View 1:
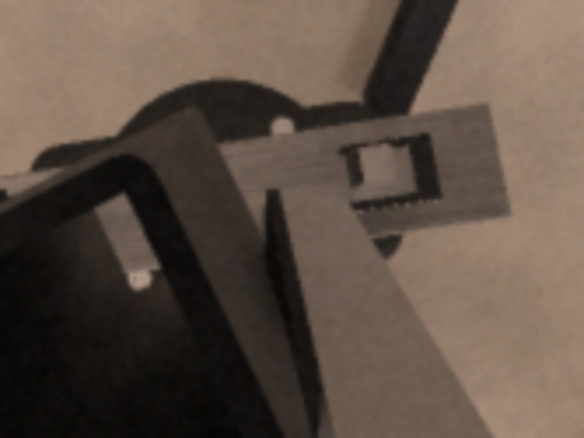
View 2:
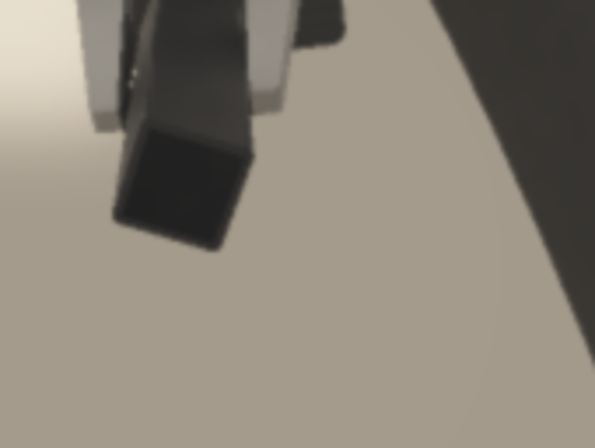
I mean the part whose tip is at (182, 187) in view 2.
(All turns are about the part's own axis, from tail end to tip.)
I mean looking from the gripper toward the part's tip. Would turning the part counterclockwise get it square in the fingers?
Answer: No
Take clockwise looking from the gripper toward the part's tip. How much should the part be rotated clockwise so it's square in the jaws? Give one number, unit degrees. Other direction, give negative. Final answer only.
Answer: 26
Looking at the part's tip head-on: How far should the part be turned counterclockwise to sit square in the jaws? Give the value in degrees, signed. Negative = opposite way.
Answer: 26
